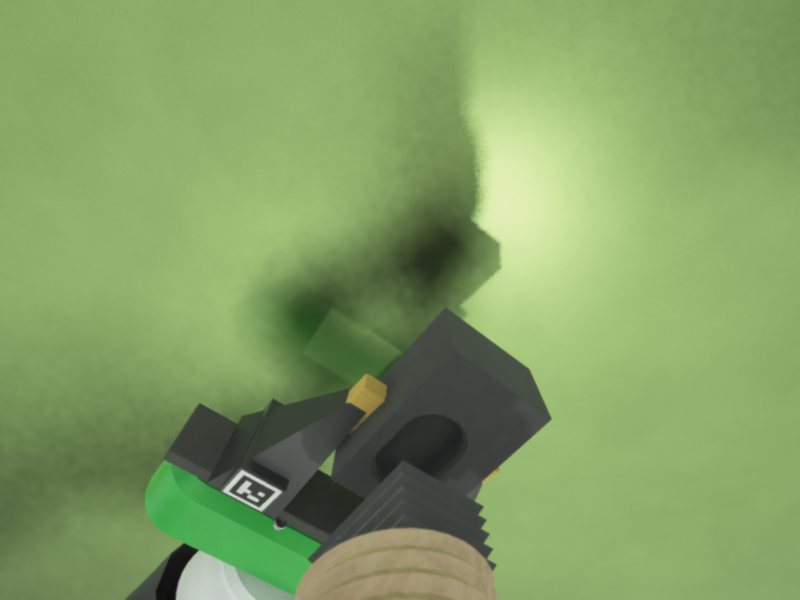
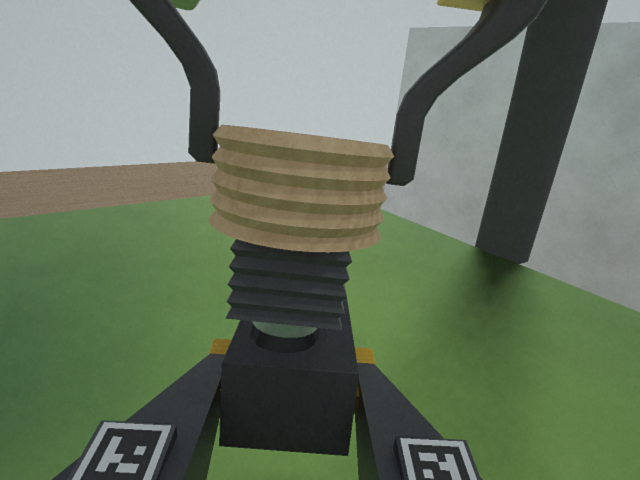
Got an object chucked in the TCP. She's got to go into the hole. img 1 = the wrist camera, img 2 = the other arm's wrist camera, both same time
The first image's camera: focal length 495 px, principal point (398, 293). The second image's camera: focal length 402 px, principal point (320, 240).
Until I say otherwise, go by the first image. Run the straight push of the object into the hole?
Not yet. Move the object 7.8 mm right and 10.4 mm towards the camera. Then push it straight in.
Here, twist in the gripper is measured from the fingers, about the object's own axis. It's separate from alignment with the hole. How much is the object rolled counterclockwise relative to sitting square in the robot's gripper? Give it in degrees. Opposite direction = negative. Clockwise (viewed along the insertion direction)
0
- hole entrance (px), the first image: (418, 455)
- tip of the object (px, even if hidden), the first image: (393, 511)
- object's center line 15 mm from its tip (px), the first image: (393, 558)
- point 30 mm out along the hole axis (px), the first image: (423, 541)
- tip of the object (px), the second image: (286, 312)
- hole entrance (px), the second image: (286, 326)
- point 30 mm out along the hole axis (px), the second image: (292, 238)
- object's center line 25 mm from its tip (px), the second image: (295, 229)
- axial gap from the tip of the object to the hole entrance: 11.1 mm
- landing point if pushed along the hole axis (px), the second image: (284, 346)
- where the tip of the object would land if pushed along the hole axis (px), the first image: (393, 482)
